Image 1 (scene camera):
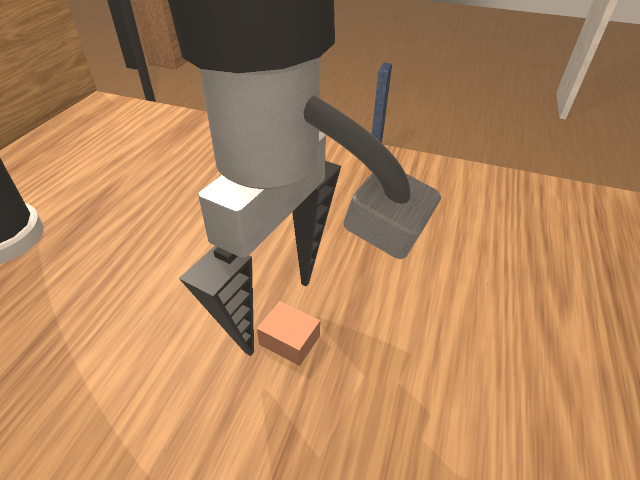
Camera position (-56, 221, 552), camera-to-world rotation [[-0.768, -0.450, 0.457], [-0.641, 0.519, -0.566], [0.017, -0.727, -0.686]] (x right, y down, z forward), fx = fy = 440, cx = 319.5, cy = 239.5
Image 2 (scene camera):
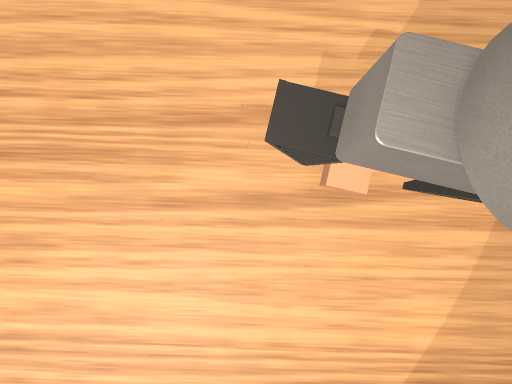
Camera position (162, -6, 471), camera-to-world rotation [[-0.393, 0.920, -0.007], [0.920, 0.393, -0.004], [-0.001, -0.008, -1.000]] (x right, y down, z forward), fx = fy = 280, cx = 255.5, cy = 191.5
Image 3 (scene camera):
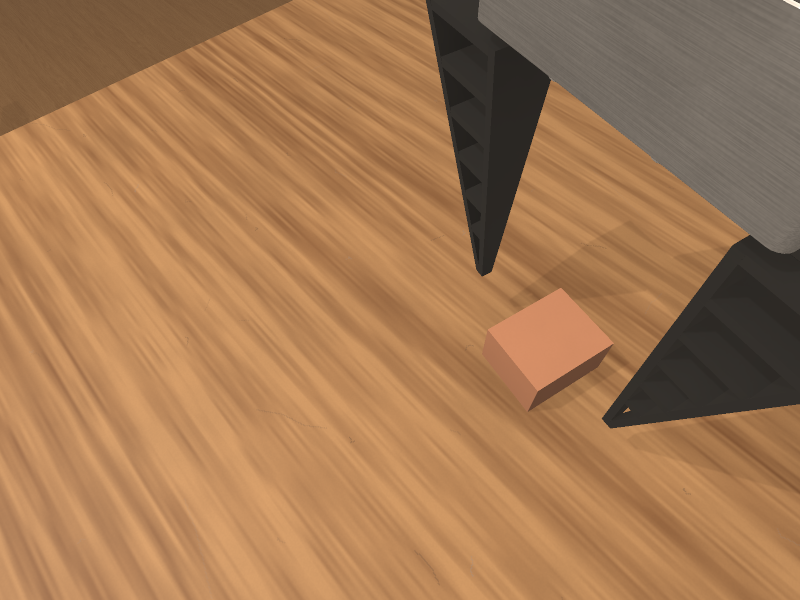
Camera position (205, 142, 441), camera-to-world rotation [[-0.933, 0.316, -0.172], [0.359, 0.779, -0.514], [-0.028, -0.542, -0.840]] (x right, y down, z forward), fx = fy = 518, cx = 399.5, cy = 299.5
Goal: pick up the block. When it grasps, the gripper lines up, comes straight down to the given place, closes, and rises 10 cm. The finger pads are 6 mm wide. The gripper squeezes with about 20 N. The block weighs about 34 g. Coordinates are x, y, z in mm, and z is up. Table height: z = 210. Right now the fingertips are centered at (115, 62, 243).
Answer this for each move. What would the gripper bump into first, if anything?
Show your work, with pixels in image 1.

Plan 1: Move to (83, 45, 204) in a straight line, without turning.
Path of the gripper's tip: (279, 315) to (320, 348)
Height above the table: 33 mm to -6 mm
After 46 mm, a finger hits the table at (290, 385).
Answer: The table
